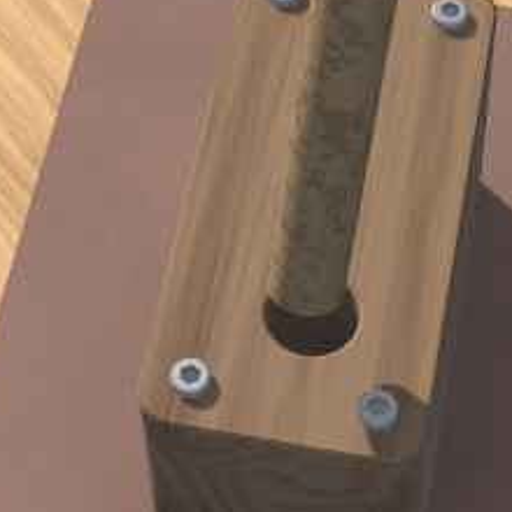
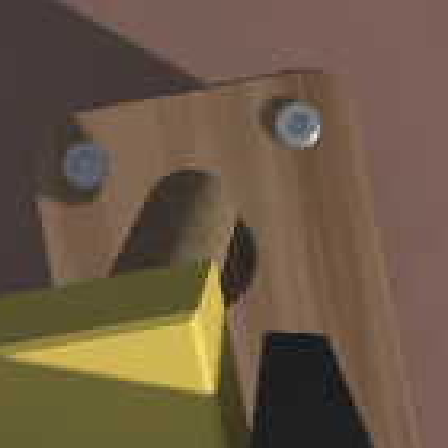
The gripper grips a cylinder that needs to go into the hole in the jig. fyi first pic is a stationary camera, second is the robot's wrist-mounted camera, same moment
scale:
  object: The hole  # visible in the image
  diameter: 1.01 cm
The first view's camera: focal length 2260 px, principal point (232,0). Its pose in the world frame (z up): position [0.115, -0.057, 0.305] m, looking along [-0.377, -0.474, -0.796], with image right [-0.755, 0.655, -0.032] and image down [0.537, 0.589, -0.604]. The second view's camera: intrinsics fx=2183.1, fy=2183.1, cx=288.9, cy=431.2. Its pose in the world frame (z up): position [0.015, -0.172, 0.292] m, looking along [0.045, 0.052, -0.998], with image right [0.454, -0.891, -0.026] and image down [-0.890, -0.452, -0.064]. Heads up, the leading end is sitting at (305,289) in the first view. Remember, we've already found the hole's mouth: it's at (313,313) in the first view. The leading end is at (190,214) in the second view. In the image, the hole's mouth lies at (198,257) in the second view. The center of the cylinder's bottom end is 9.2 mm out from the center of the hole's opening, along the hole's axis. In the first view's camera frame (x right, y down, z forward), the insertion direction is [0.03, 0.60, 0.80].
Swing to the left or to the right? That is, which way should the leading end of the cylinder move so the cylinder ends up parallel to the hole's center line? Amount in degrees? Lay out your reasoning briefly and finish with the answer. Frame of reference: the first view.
Leading end at (305,289)
30 mm back along its center line: (344,55)
If it were straight, that would be at (303,128)
The difference has a component of 42.3 px to the right
At about 10.53 px/mm, that's 42.3 / 10.53 = 4.0 mm
Its top leans asin(4.0 / 30) = 8° that way, so its leading end points to the left
Answer: 8° right
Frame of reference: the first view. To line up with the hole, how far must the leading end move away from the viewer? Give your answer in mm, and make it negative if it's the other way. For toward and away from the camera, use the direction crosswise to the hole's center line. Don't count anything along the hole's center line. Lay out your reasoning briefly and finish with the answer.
Leading end at (305,289), hole at (313,313)
Gap along the axis ≈ 9.2 mm
Pushed straight in, it lands at (306,332)
Its miss has a component of 19.6 px toward the viewer
Scale that way ≈ 8.21 px/mm
Offset = 19.6 / 8.21 = 2.4 mm
Answer: +2.4
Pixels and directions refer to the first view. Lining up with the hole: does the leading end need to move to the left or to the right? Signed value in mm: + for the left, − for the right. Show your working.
Leading end at (305,289), hole at (313,313)
Gap along the axis ≈ 9.2 mm
Pushed straight in, it lands at (306,332)
Its miss has a component of 7.3 px to the left
Scale that way ≈ 9.3 px/mm
Offset = 7.3 / 9.3 = 0.8 mm
Answer: -0.8
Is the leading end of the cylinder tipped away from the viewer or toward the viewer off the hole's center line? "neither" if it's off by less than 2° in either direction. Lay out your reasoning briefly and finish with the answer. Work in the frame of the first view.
If it were straight, the cylinder would be seen about 30° from end-on
It's seen about 49° from end-on
Its top leans 49 - 30 = 19° away from the viewer, so its leading end points toward the viewer
Answer: toward
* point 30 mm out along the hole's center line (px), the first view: (311,160)
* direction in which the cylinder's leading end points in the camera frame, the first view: [-0.11, 0.83, 0.55]
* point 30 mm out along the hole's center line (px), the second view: (173,202)
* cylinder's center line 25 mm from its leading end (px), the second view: (166,276)
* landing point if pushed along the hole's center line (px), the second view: (197,230)
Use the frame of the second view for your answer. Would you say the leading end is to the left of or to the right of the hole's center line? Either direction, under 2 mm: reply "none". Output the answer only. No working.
none
